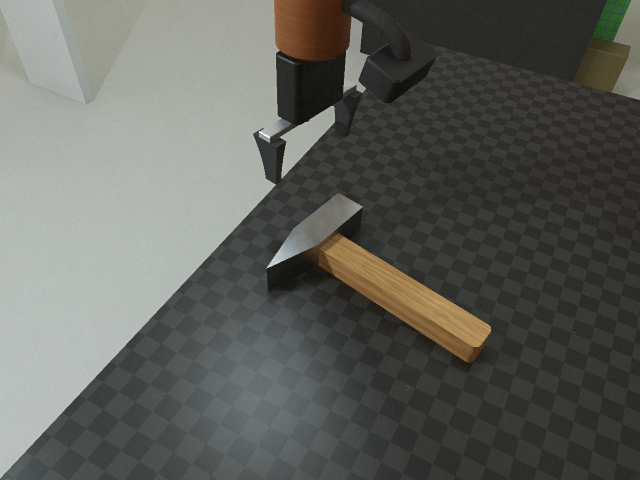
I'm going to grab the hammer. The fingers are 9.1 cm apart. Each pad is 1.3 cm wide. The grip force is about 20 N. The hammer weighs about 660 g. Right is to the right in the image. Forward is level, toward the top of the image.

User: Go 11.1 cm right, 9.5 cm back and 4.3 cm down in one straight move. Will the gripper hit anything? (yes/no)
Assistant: yes
